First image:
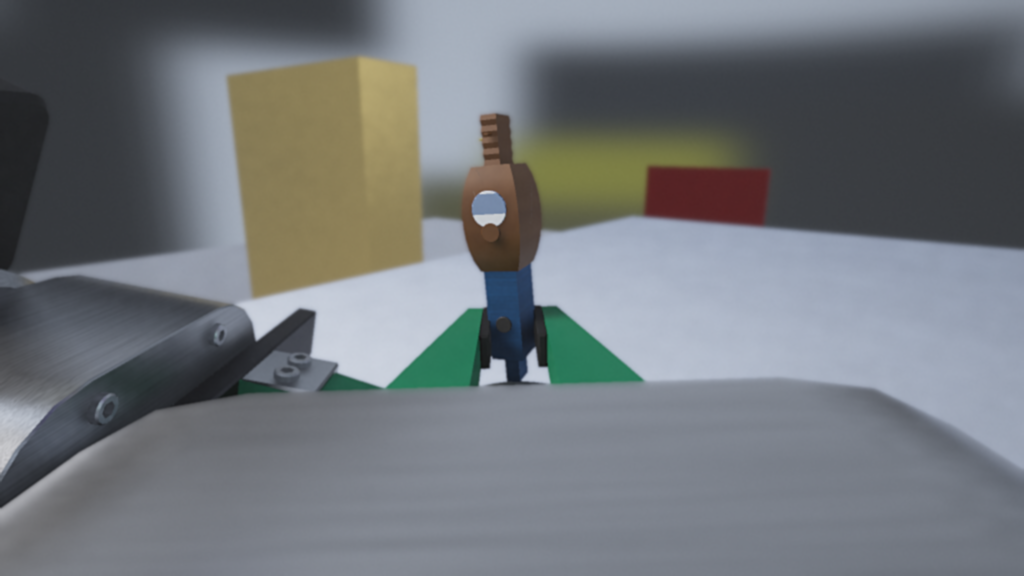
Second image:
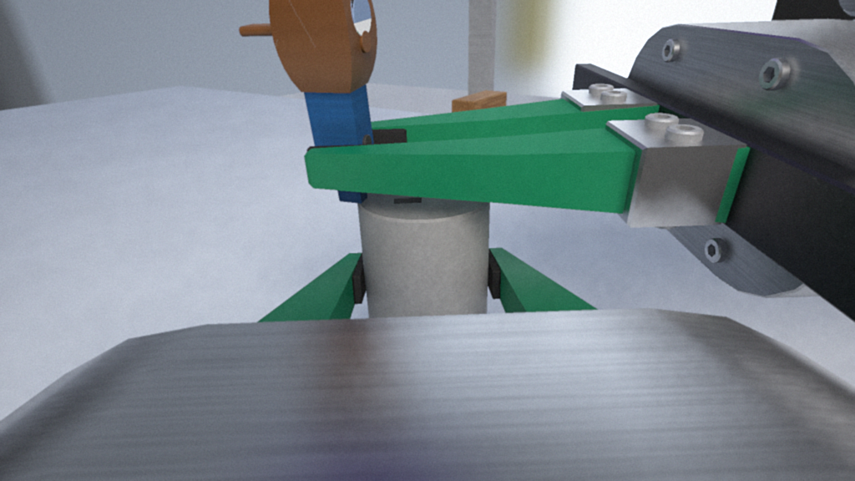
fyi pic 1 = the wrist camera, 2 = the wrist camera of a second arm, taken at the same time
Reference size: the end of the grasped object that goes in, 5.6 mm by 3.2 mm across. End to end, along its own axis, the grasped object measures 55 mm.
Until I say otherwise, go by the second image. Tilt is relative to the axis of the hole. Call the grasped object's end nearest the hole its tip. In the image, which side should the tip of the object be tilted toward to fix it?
Left
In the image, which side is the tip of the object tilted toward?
Right
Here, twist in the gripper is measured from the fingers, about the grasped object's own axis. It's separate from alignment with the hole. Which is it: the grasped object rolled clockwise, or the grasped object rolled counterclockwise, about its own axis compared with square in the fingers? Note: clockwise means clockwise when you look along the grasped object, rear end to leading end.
clockwise
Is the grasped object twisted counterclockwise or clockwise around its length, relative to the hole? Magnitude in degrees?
20 degrees clockwise
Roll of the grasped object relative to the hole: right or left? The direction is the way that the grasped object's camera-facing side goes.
left
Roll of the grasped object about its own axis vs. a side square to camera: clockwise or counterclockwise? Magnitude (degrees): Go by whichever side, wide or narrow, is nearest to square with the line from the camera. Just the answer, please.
30 degrees clockwise
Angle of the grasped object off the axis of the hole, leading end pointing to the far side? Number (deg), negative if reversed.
7
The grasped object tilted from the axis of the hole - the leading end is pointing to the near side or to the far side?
far side
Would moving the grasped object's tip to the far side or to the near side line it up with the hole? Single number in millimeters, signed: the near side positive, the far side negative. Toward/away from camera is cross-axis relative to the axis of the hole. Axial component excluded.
1.9
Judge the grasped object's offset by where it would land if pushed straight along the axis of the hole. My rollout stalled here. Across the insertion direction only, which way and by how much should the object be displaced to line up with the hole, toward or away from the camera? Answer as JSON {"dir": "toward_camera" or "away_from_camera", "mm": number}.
{"dir": "toward_camera", "mm": 1.9}
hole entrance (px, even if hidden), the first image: (515, 404)
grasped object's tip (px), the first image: (517, 377)
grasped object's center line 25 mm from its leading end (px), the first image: (507, 265)
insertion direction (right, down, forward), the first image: [-0.05, 0.97, 0.25]
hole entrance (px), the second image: (407, 200)
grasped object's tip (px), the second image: (353, 199)
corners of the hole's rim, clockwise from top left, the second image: (394, 197), (421, 196), (421, 202), (393, 203)
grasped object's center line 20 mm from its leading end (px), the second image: (339, 111)
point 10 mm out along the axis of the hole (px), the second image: (405, 156)
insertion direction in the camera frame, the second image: [0.03, 0.91, 0.41]
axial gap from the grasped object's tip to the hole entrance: 0.3 mm
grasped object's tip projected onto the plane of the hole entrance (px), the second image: (353, 201)
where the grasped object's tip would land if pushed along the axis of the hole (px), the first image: (517, 378)
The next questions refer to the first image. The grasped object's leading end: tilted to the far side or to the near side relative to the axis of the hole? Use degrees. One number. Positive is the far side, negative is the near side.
-2
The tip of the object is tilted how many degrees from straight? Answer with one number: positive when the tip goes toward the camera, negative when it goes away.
+2°
